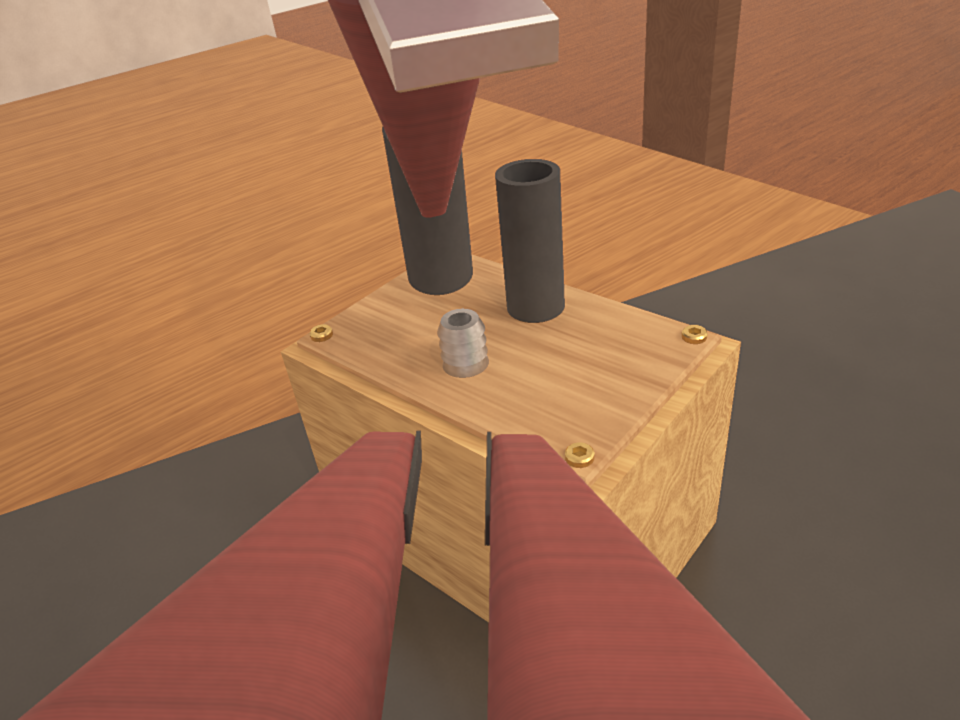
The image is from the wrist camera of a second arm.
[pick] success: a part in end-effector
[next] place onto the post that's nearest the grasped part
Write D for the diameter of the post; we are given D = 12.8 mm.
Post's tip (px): (459, 319)
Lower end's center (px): (440, 274)
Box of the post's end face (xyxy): [440, 308, 478, 330]
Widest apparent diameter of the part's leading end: 65 px
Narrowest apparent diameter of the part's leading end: 41 px
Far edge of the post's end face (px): (458, 309)
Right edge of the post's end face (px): (478, 316)
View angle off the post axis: 56.5°
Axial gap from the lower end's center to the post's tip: 9.1 mm
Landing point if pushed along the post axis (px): (444, 303)

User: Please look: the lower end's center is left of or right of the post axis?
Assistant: Left

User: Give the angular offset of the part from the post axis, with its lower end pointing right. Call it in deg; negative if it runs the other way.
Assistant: -0.8

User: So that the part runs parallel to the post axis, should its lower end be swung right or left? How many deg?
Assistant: 0.8° right

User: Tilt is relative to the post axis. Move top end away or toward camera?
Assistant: away

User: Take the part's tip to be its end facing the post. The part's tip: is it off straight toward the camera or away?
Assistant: Away, by 9.0°.

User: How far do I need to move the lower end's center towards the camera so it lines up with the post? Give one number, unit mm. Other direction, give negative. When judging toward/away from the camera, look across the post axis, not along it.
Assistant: 8.5

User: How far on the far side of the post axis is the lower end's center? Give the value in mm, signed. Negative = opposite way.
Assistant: 8.5
